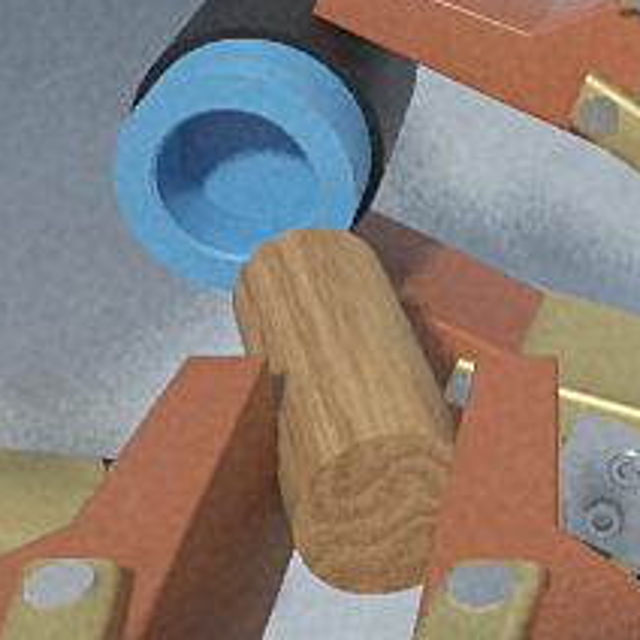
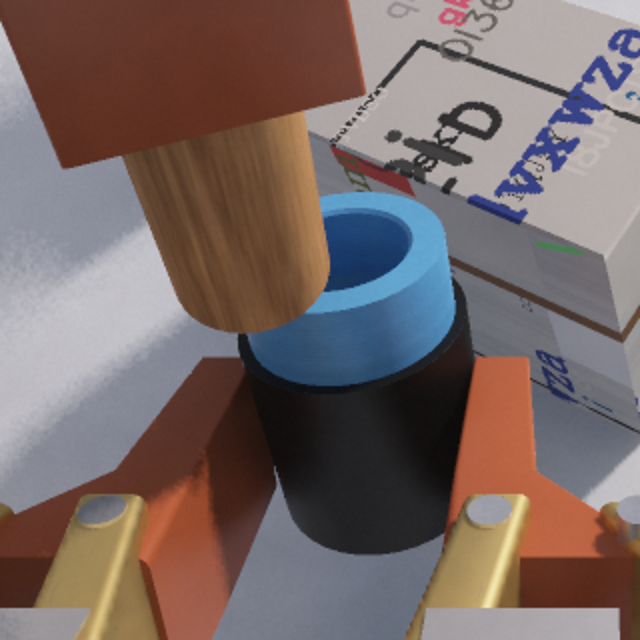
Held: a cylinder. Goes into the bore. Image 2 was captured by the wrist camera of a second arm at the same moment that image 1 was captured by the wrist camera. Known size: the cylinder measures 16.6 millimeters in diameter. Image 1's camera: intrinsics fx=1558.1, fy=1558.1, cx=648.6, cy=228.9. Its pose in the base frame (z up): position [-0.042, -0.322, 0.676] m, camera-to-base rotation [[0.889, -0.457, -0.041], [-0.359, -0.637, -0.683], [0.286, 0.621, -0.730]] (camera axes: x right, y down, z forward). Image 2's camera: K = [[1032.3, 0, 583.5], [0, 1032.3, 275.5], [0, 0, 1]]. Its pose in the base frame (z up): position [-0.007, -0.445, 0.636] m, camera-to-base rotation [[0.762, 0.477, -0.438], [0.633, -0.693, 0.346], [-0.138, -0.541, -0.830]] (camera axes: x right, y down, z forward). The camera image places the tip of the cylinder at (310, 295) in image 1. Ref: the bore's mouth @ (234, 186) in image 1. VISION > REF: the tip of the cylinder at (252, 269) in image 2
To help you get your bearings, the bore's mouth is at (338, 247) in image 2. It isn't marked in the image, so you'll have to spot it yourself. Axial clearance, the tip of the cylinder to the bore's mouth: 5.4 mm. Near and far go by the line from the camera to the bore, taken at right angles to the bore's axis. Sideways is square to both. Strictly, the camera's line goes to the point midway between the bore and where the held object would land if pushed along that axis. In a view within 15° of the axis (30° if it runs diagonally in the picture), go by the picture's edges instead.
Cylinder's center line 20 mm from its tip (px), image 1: (344, 388)
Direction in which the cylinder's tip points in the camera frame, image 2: [-0.10, 0.58, 0.81]
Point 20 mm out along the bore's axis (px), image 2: (304, 97)
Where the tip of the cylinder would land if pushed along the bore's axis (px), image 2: (263, 308)
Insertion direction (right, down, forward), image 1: [0.00, -0.44, 0.90]
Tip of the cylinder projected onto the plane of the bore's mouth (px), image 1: (320, 272)
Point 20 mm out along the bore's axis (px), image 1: (185, 273)
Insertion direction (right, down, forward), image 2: [0.05, 0.81, 0.58]
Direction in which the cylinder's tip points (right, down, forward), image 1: [-0.35, -0.42, 0.84]
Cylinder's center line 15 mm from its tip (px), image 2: (227, 179)

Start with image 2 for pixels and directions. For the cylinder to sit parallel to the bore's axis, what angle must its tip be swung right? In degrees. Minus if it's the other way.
1

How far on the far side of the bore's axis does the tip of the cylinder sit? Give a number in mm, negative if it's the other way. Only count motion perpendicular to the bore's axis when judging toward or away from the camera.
-9.0

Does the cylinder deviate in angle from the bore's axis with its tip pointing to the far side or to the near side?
Far side

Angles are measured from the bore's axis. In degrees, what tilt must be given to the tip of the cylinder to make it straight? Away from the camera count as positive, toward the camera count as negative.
-20°
